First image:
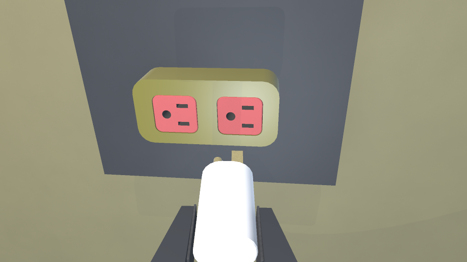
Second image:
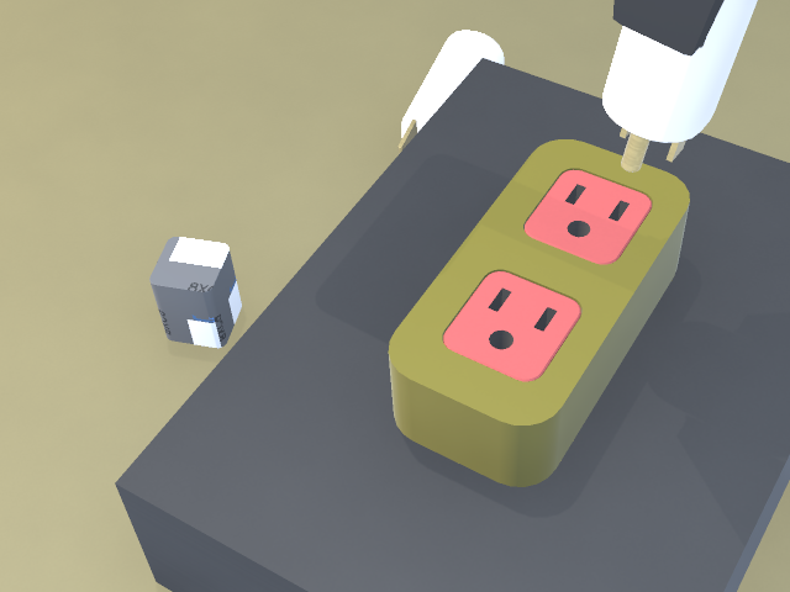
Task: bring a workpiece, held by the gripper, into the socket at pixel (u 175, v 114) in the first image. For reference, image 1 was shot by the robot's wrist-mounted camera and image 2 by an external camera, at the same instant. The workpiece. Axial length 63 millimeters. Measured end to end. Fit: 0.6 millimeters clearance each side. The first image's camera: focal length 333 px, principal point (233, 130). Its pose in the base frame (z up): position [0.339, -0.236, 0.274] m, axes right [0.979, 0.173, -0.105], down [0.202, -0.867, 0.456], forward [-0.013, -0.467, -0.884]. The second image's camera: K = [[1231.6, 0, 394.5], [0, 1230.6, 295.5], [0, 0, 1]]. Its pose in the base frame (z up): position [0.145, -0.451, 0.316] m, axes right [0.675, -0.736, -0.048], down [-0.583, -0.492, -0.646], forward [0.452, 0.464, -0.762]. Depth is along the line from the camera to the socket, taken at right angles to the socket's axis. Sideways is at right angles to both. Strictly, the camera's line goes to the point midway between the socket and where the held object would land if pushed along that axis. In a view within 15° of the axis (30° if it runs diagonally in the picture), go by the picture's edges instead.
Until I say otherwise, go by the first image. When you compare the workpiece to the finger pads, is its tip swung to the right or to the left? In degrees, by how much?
0°
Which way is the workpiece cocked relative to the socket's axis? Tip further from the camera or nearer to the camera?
nearer
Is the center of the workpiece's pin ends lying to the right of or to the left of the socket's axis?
right
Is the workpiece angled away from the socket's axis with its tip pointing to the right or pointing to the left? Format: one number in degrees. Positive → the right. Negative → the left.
-8
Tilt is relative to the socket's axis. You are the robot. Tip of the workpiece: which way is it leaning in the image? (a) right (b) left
b
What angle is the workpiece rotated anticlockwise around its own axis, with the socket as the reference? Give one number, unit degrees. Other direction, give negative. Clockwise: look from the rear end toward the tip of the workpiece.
-3
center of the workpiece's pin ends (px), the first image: (227, 159)
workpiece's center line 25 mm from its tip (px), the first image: (227, 190)
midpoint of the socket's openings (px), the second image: (512, 323)
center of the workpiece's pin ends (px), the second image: (641, 154)
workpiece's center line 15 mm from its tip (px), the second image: (657, 105)
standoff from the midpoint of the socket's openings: 31 mm
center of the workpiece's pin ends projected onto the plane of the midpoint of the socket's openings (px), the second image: (628, 242)
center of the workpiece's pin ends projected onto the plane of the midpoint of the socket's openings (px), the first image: (233, 134)
